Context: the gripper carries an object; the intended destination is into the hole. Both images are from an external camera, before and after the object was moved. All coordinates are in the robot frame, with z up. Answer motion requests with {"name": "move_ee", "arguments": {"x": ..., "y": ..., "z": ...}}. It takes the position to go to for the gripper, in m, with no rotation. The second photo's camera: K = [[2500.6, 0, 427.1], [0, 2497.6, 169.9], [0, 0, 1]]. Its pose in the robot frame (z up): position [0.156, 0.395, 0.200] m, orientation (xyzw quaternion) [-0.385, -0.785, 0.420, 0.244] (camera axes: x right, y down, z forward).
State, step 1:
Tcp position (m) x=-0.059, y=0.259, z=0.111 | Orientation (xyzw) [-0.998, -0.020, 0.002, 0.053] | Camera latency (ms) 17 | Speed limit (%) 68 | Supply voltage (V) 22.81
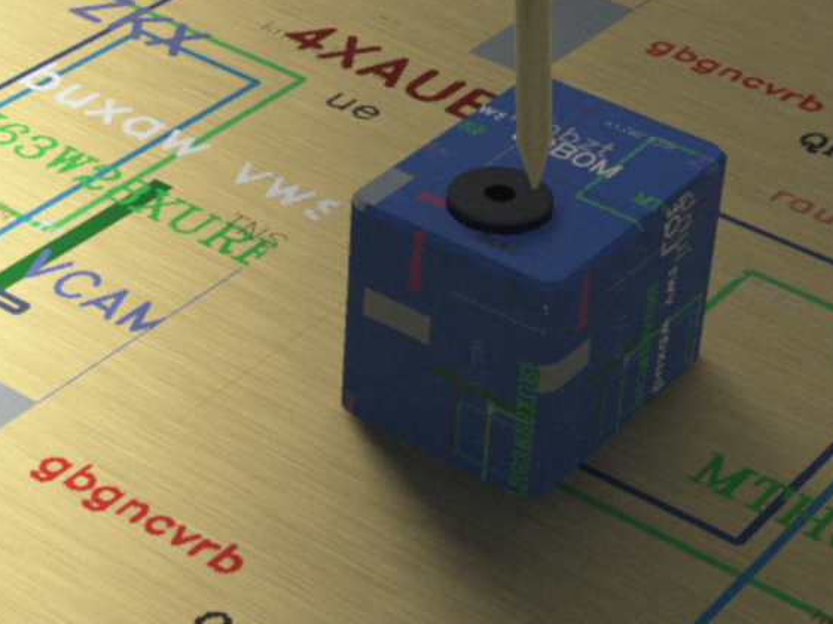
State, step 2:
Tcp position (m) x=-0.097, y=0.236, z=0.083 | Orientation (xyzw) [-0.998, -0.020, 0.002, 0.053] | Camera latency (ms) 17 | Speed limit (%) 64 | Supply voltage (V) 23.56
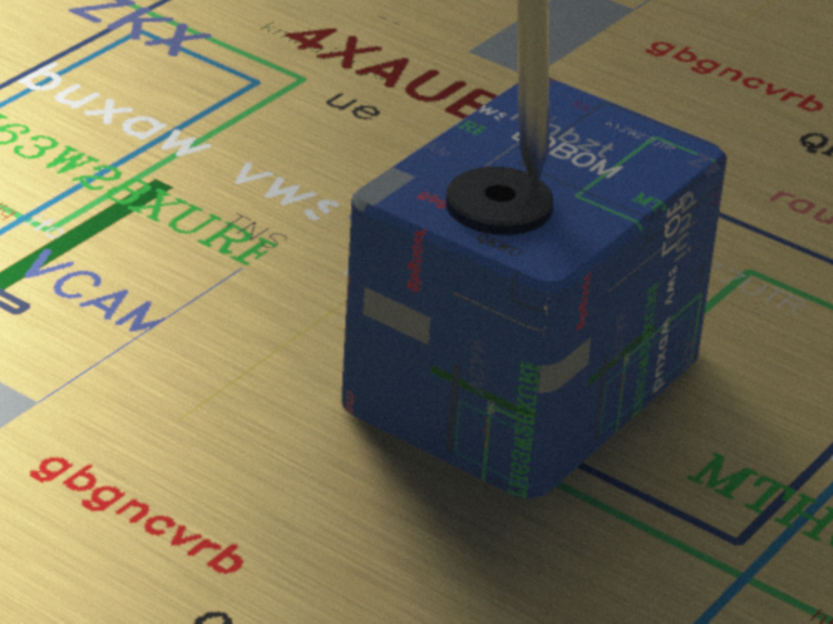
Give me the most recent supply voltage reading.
23.56 V
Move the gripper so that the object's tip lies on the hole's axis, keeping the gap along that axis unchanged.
{"name": "move_ee", "arguments": {"x": -0.093, "y": 0.233, "z": 0.083}}
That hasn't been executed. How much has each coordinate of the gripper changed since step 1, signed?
x=-0.038, y=-0.023, z=-0.028
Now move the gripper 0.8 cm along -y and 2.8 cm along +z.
{"name": "move_ee", "arguments": {"x": -0.097, "y": 0.228, "z": 0.111}}
